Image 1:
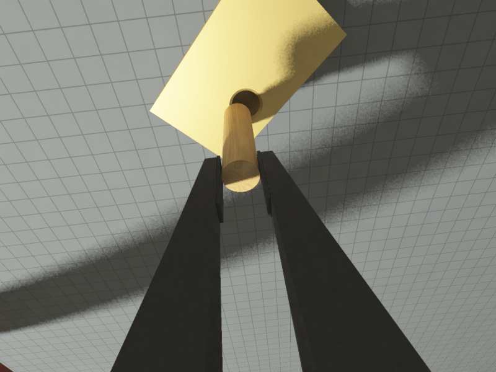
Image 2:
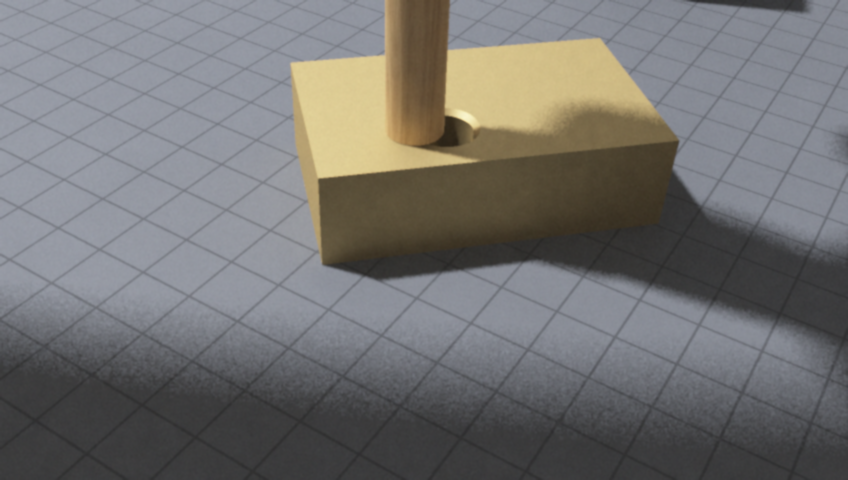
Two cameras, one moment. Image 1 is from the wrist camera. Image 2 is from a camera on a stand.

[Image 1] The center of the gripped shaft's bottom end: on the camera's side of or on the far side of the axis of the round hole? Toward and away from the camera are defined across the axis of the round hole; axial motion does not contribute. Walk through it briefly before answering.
Image 1: tip at (237, 116), round hole at (246, 105)
Image 2: tip at (414, 129), round hole at (444, 126)
Let g be the gap along the axis, d the offset away from image 1's camera, and s the offset to the right in image 1
s ≈ -5.8 mm
In image 1 it looks 5.2 mm out along the axis: 0.35 g + 0.94 d + 0.05 s = 5.2
In image 2 it looks -1.0 mm out along the axis: 0.84 g - 0.48 d - 0.26 s = -1.0
Solving: g = 0.3 mm, d = 5.7 mm
So: Far side

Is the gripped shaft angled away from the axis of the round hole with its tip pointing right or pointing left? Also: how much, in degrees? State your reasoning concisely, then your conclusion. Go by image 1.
Tip at (237, 116)
50 mm back along its center line: (239, 161)
If it were straight, that would be at (241, 161)
The difference has a component of 1.4 px left
At about 2.29 px/mm, that's 1.4 / 2.29 = 0.6 mm
Its back end leans asin(0.6 / 50) = 1° that way, so its tip points right
So: 1° right
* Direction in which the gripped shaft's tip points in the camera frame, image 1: [-0.05, -0.59, 0.81]
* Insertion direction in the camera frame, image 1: [-0.06, -0.59, 0.81]
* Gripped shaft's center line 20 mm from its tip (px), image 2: (416, 60)
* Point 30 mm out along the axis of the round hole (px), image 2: (450, 22)
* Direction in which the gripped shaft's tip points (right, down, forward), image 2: [-0.03, 0.77, 0.64]
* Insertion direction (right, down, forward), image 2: [-0.04, 0.77, 0.64]
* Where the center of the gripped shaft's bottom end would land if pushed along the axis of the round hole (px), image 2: (414, 129)
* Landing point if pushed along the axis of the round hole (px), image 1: (237, 116)

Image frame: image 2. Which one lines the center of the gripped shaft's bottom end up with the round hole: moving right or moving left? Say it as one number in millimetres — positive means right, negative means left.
7.9

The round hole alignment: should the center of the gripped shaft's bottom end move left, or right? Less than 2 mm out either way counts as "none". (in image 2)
Right
